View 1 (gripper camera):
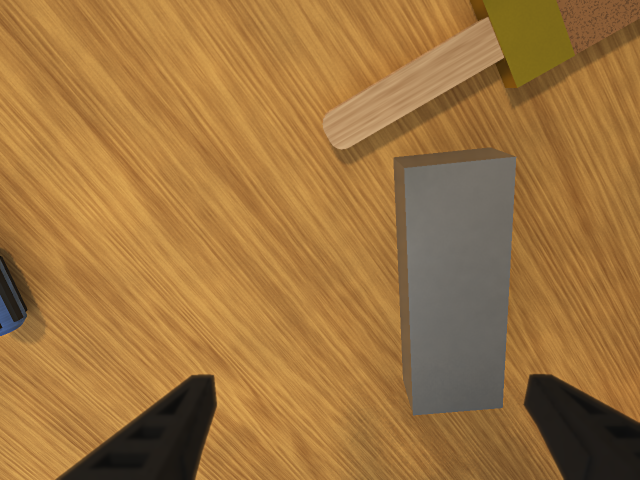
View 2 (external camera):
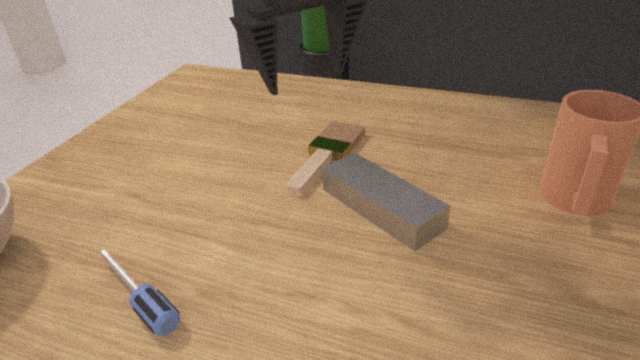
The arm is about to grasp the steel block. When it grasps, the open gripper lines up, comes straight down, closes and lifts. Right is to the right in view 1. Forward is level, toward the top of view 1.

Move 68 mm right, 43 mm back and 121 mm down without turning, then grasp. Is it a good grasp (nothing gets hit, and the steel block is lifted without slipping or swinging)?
No

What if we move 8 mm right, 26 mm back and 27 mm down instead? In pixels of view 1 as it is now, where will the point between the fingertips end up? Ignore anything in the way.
[383, 398]

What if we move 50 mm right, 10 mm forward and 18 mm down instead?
[580, 298]

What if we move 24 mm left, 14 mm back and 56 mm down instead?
[277, 309]

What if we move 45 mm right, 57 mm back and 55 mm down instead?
[470, 418]

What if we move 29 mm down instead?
[358, 314]

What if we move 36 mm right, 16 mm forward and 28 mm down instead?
[506, 259]

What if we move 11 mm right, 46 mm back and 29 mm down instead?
[390, 450]
